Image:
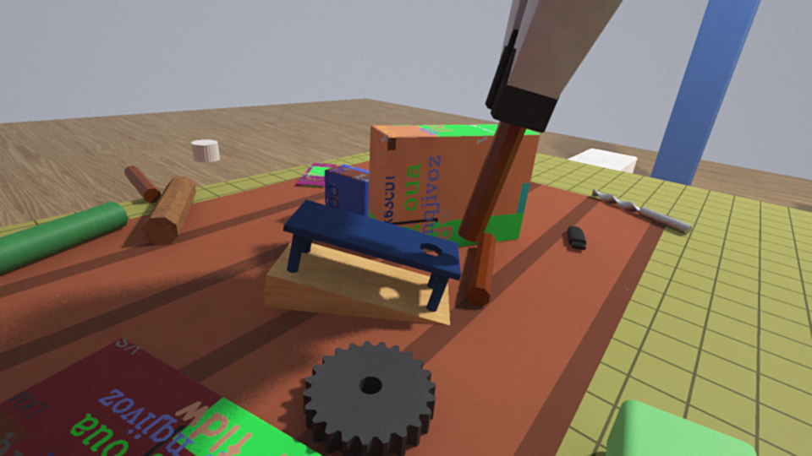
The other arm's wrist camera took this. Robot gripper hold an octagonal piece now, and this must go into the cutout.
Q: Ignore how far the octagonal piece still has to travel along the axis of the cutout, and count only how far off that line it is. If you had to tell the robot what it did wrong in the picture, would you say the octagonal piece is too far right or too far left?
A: I'd say it's too far right.
